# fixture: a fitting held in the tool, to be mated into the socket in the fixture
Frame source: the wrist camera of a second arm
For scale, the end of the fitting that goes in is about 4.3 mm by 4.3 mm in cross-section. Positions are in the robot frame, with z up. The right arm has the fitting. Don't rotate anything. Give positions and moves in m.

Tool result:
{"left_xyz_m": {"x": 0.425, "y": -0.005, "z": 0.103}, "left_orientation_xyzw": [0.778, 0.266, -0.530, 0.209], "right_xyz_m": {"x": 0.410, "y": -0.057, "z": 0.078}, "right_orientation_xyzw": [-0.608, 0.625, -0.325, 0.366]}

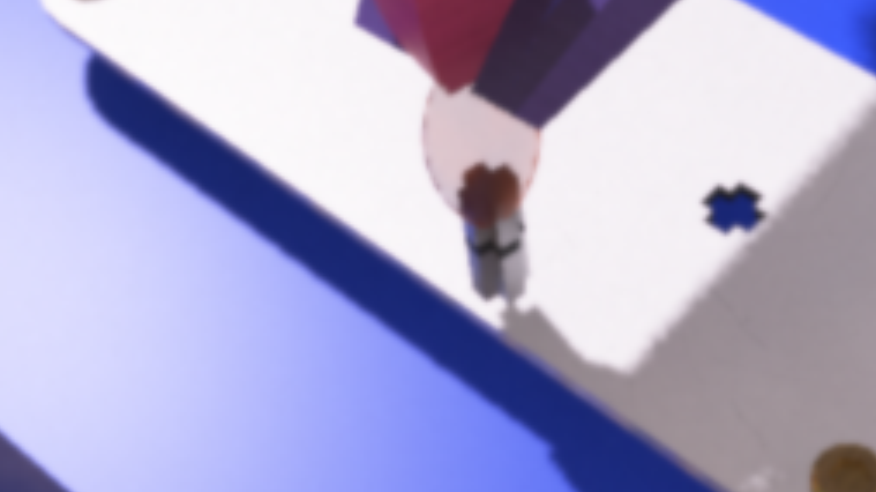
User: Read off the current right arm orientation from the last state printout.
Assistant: [-0.608, 0.625, -0.325, 0.366]
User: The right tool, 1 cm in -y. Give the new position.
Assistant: {"x": 0.410, "y": -0.067, "z": 0.078}
